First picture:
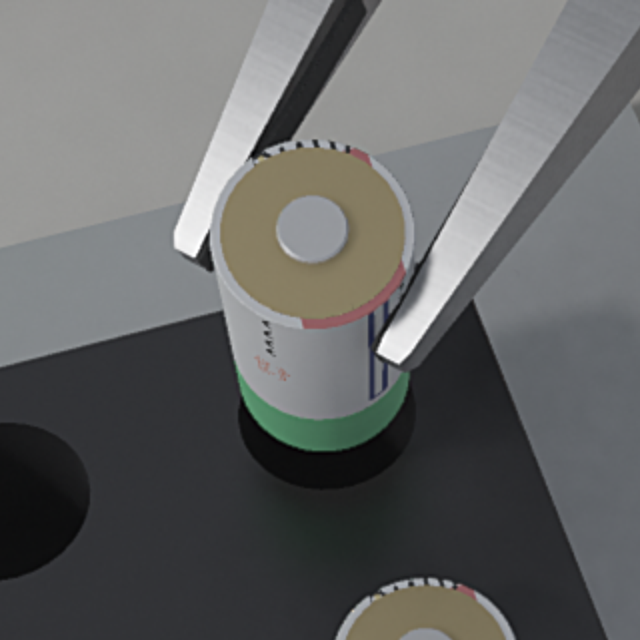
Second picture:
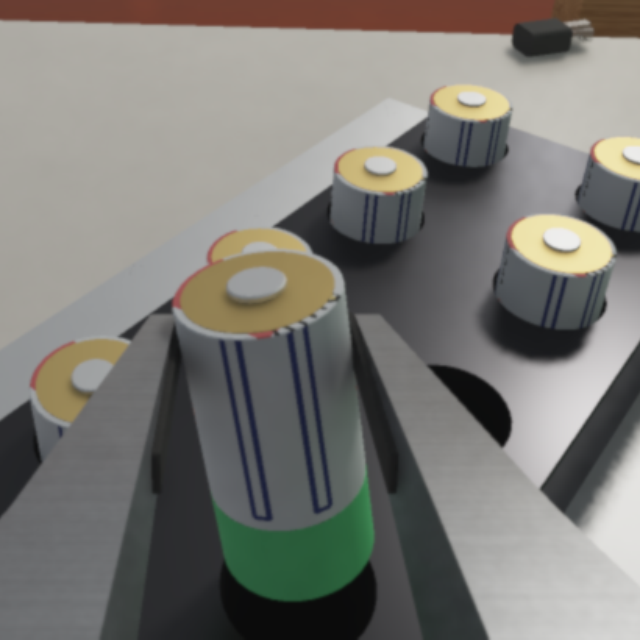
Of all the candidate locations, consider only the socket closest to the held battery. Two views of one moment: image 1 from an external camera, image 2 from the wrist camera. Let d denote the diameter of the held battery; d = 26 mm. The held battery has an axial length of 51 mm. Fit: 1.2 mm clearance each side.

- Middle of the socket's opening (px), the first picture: (327, 412)
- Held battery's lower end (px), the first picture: (324, 370)
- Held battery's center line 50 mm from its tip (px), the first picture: (312, 231)
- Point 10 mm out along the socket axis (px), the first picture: (323, 378)
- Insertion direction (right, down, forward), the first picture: [0.00, 0.44, 0.90]
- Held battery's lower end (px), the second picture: (298, 539)
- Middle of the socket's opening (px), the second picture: (297, 582)
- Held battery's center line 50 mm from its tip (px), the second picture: (257, 288)
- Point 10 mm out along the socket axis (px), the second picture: (300, 548)
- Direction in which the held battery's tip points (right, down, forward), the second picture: [0.15, 0.91, 0.38]
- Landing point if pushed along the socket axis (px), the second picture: (295, 581)
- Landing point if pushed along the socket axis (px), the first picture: (328, 414)
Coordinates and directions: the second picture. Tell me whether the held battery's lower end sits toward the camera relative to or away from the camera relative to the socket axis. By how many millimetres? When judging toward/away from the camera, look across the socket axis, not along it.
Away, 0.1 mm
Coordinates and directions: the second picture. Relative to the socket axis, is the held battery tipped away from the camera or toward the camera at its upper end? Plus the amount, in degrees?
Away, 9.1°
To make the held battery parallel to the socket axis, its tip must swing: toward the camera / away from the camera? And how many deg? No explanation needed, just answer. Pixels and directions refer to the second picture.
Away, 9.1°
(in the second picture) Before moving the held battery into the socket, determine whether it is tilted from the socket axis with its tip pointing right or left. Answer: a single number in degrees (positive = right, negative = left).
9.6
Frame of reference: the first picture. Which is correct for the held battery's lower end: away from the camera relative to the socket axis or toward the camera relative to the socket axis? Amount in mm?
Toward, 0.4 mm
